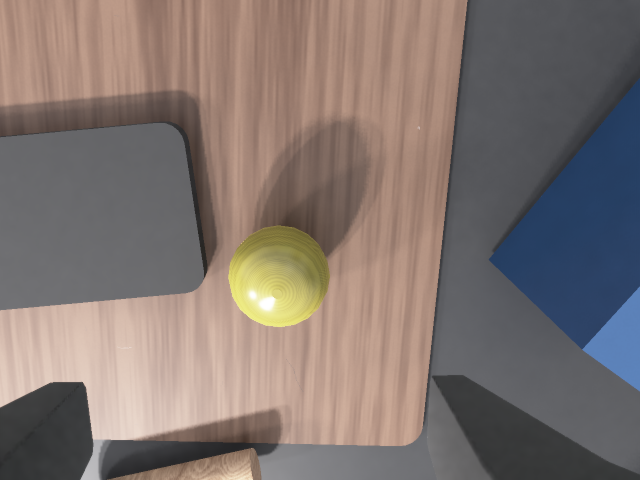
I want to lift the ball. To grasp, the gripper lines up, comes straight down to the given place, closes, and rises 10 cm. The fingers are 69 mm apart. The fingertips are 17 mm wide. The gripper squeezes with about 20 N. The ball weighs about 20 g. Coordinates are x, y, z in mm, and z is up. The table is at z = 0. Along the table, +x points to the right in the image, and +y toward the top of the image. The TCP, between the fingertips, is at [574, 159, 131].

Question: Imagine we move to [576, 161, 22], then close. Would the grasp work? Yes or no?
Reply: Yes

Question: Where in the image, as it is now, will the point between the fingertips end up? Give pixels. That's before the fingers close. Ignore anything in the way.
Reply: [287, 249]

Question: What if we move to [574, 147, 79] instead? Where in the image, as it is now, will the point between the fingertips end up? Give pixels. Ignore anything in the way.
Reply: [274, 349]

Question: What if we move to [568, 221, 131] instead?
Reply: [217, 98]
